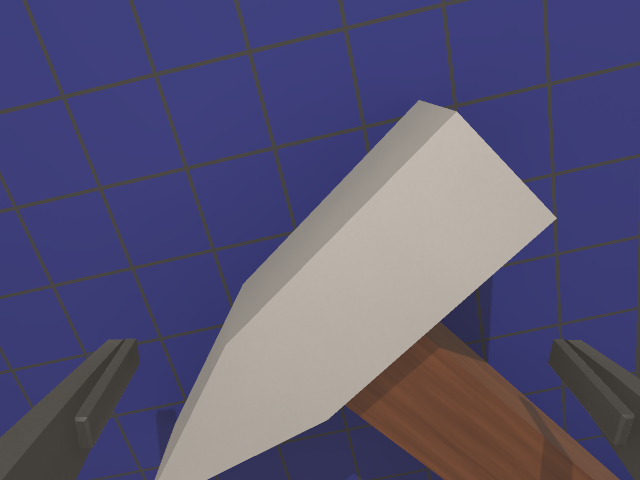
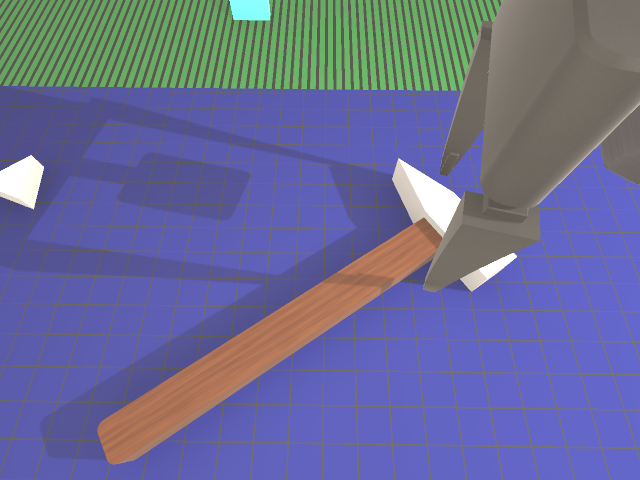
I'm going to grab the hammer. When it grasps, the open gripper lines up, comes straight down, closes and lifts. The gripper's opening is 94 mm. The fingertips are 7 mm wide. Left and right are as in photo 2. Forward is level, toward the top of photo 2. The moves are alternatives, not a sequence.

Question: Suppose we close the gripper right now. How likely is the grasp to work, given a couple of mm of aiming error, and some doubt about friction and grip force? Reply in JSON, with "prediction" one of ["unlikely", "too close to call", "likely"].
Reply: {"prediction": "too close to call"}

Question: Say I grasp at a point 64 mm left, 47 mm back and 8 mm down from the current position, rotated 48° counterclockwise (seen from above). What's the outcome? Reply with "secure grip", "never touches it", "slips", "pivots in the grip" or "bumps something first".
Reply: pivots in the grip
